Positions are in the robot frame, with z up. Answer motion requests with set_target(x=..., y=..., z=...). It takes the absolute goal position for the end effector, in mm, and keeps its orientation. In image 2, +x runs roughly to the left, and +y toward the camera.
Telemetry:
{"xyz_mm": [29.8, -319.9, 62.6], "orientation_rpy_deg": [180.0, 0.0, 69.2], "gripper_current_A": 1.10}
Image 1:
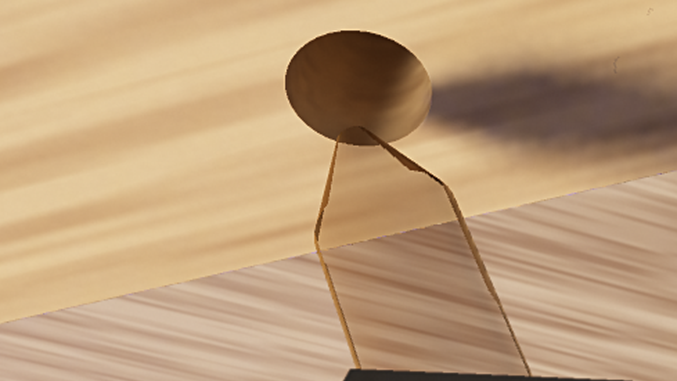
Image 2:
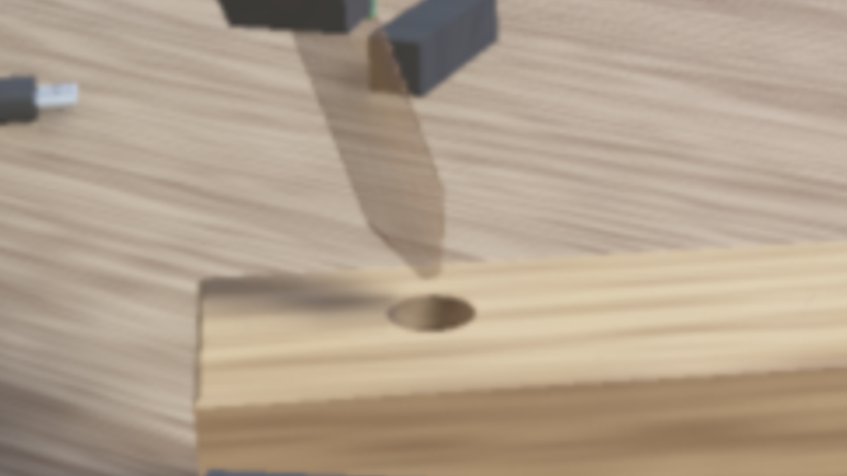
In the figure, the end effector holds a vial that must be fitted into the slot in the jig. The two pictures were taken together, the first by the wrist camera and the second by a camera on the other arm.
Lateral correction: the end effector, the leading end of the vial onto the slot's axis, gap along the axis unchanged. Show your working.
Now at [29.8, -319.9, 62.6]
Move by [0.2, 0.7, 0.0]
x: 29.8 + 0.2 = 30.0
y: -319.9 + 0.7 = -319.2
z: 62.6 + 0.0 = 62.6
=> set_target(x=30.0, y=-319.2, z=62.6)
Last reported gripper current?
1.10 A
